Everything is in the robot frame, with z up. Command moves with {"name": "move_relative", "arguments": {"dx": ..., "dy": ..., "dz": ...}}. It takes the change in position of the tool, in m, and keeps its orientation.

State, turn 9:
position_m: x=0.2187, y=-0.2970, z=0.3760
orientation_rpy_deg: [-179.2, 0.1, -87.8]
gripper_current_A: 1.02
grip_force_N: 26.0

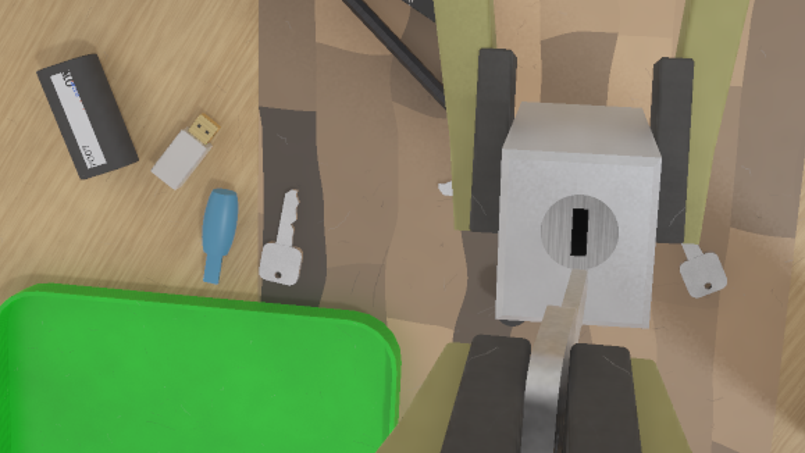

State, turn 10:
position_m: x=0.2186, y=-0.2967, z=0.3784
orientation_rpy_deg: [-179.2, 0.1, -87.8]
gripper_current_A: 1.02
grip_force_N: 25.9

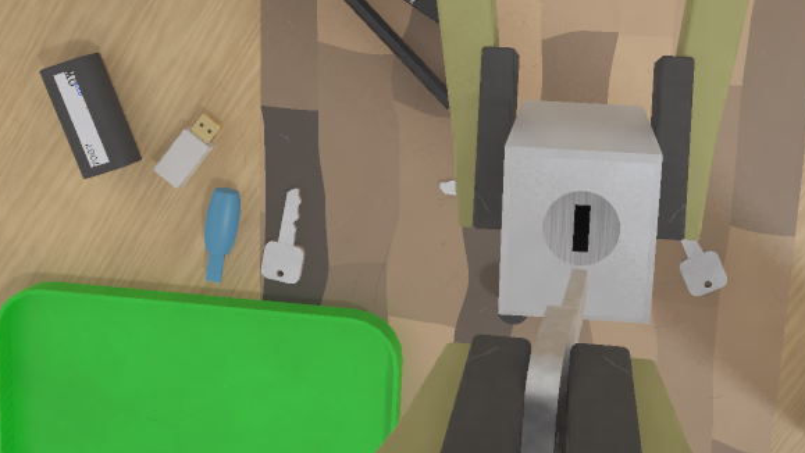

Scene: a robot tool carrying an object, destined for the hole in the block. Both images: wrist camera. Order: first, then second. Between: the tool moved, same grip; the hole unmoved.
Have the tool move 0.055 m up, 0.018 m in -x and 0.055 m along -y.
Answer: {"name": "move_relative", "arguments": {"dx": -0.0180, "dy": -0.0550, "dz": 0.0550}}
